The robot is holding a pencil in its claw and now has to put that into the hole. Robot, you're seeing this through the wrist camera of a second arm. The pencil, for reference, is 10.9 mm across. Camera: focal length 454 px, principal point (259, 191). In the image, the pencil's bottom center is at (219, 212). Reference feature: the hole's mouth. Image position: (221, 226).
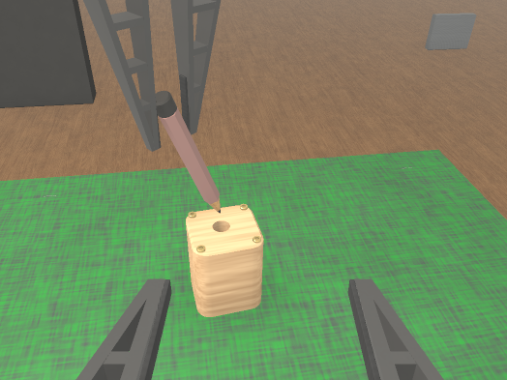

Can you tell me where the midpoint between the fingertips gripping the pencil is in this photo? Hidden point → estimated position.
(172, 140)

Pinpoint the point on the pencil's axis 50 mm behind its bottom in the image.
(195, 165)

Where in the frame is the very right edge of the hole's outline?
(230, 225)

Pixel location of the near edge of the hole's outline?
(221, 232)

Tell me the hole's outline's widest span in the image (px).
18 px

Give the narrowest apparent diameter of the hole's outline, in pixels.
11 px

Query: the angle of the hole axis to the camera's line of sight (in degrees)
50°

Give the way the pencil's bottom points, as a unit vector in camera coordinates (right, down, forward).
[0.22, 0.60, 0.77]

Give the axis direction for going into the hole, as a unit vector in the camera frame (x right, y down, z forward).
[-0.02, 0.81, 0.58]

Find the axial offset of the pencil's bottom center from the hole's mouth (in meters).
0.0125 m

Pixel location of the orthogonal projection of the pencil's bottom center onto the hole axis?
(220, 212)

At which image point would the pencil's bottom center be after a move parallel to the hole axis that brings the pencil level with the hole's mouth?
(220, 226)

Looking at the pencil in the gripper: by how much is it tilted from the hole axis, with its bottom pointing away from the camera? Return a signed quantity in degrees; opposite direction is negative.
15

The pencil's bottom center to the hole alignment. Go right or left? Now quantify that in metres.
Right, 0.0006 m

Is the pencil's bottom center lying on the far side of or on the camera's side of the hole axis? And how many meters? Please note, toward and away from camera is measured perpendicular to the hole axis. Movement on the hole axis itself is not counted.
Camera's side, 0.0006 m

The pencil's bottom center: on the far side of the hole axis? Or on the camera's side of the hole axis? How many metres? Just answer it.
Camera's side, 0.0006 m

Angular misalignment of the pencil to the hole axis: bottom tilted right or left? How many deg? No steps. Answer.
Right, 16°
